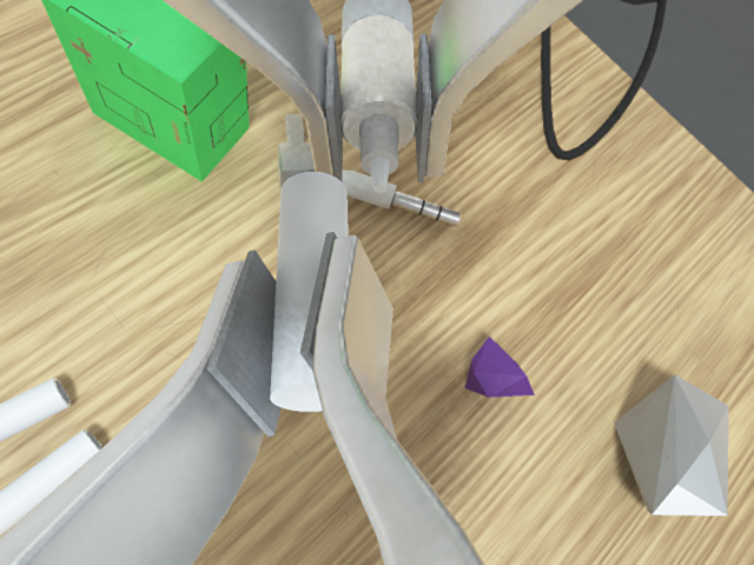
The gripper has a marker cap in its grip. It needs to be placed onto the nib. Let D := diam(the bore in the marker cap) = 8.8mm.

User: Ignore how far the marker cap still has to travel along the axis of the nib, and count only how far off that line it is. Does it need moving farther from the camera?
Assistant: Yes.
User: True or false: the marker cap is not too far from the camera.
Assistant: True
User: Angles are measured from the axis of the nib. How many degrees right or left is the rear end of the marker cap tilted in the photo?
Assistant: 2° right.
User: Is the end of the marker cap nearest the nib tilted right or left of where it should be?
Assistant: left
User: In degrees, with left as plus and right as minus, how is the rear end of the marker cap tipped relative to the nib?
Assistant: -2°
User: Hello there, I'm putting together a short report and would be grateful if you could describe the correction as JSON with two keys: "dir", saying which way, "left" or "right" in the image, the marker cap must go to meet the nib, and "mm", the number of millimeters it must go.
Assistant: {"dir": "right", "mm": 11.1}
